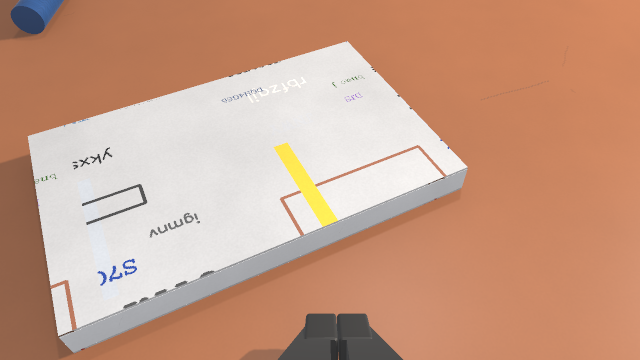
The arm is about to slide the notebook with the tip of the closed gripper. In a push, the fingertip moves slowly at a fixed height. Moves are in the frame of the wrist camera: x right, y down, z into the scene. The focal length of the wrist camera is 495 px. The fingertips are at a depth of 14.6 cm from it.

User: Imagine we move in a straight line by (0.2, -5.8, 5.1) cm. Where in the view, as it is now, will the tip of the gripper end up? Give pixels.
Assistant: (338, 141)

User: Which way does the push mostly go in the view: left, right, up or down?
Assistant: up

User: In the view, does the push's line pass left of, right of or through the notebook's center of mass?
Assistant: Right of it

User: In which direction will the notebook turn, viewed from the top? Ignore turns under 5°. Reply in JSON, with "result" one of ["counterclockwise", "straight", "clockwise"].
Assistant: {"result": "counterclockwise"}
